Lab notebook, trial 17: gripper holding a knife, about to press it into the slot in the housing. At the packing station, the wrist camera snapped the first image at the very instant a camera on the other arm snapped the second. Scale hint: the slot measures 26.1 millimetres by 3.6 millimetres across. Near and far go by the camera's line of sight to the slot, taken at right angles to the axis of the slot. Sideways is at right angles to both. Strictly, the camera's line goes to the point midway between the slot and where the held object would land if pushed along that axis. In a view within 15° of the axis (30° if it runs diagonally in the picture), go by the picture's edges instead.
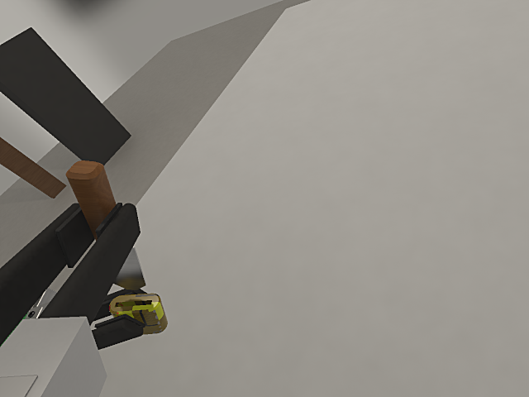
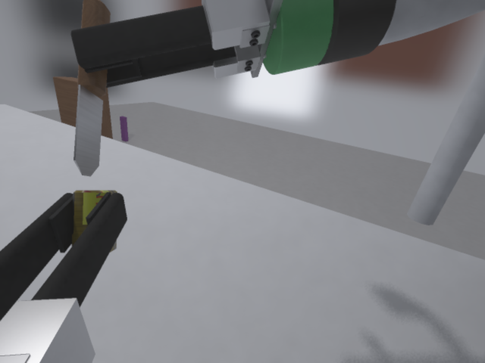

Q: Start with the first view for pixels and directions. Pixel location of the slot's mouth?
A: (133, 303)
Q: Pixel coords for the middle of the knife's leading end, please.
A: (131, 289)
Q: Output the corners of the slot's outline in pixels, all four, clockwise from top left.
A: (115, 302), (152, 300), (151, 304), (114, 307)
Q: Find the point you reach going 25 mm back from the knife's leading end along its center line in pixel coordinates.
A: (124, 270)
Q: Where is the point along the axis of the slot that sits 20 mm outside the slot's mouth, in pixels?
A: (127, 289)
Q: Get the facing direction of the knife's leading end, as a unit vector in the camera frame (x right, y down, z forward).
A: [-0.12, 0.74, 0.66]
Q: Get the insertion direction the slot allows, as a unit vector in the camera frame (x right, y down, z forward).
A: [-0.08, 0.76, 0.65]
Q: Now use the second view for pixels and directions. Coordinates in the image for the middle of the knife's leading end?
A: (86, 176)
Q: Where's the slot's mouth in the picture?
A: (98, 190)
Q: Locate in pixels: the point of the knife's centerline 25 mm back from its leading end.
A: (89, 136)
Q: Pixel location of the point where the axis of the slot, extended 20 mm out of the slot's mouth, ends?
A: (98, 158)
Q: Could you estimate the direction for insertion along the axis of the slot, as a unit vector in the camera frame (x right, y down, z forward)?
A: [0.00, 1.00, -0.04]
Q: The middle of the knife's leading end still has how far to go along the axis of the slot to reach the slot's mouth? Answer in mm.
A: 8.8 mm
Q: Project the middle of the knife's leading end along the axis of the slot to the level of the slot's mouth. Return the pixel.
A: (86, 190)
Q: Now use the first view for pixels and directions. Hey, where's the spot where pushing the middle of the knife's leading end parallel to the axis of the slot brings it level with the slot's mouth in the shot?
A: (134, 295)
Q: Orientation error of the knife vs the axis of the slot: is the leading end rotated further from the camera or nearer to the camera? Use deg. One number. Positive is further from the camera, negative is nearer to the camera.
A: 2.0
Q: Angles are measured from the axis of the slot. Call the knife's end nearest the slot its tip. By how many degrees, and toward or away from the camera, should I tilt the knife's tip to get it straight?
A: 2.0 degrees, toward the camera.
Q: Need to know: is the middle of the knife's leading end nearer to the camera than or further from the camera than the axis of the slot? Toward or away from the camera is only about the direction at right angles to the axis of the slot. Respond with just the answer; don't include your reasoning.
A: further
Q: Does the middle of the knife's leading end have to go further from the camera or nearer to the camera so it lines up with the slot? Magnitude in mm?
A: nearer, 6.1 mm
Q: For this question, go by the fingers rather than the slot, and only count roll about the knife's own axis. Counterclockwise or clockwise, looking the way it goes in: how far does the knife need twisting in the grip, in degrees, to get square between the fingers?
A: counterclockwise, 4.5 degrees
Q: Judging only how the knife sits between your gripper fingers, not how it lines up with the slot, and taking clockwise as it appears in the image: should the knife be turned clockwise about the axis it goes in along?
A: No
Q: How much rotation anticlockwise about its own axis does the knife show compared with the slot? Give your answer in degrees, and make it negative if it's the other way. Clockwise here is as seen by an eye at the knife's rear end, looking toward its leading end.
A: -6.8
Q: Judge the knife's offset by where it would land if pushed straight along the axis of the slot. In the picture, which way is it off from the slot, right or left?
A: right
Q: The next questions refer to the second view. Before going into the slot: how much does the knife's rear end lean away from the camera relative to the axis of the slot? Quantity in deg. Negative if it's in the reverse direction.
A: 1.2
